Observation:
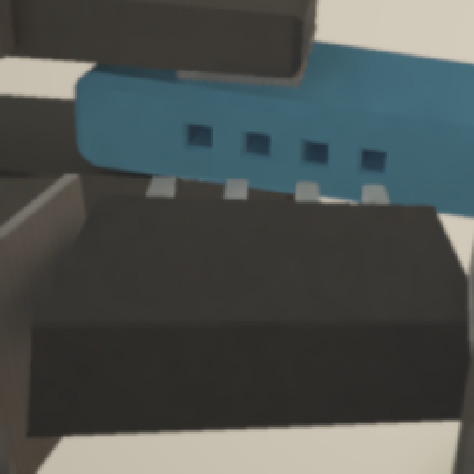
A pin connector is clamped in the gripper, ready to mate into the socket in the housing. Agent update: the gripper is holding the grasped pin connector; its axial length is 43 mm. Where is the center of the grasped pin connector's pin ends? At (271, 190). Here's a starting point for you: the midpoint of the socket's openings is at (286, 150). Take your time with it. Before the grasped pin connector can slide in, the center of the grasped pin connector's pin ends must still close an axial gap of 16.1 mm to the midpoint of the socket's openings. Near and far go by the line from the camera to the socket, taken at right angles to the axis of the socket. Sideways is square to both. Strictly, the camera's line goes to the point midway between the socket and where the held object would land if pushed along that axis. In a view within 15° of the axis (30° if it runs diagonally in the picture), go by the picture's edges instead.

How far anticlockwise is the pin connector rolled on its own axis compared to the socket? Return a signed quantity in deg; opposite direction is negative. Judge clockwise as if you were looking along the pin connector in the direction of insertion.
-1

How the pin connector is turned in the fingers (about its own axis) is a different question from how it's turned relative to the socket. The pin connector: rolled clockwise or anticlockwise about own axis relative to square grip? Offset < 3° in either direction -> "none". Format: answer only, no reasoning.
Clockwise

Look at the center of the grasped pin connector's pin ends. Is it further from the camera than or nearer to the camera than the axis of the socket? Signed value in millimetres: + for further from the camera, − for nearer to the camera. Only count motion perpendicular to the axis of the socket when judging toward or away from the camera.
-4.7

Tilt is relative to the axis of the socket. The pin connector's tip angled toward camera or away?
away

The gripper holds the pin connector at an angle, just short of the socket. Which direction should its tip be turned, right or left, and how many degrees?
Right, 9 degrees

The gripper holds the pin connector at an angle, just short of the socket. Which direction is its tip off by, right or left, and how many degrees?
Left, 9 degrees
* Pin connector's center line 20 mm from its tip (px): (271, 256)
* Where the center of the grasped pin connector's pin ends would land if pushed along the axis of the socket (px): (308, 128)
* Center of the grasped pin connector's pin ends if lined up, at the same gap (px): (247, 214)
